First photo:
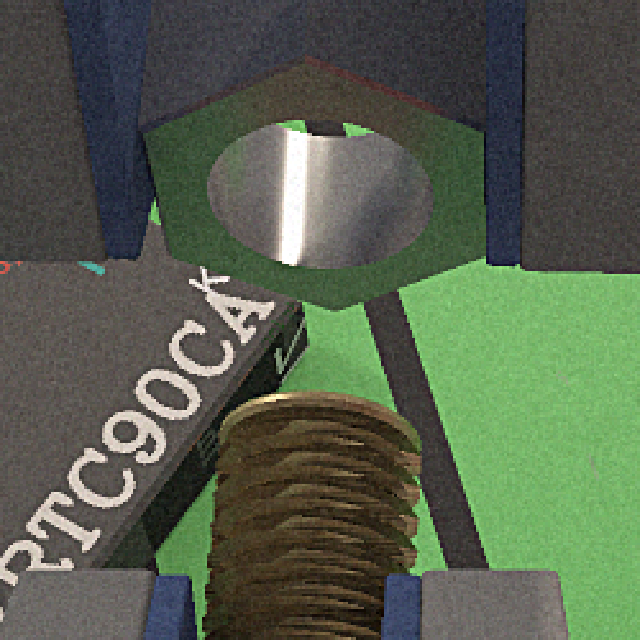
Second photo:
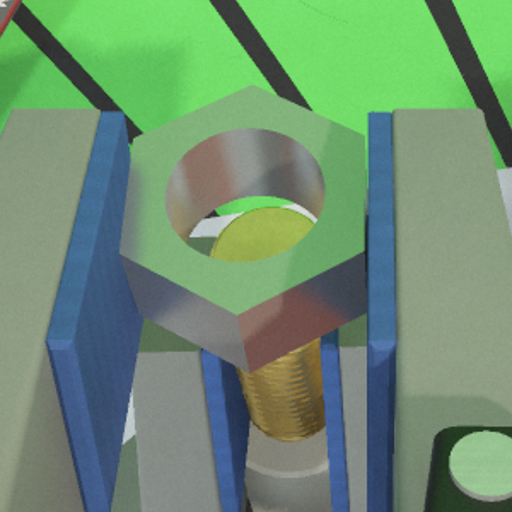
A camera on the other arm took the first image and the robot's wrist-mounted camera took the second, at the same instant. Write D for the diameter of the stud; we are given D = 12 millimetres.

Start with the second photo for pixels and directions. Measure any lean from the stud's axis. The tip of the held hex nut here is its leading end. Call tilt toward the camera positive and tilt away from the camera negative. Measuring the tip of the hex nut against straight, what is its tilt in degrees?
+7°
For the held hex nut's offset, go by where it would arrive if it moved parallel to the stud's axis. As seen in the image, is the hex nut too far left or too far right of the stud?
Too far left
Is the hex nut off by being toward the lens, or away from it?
Toward the lens, 5.5 mm.
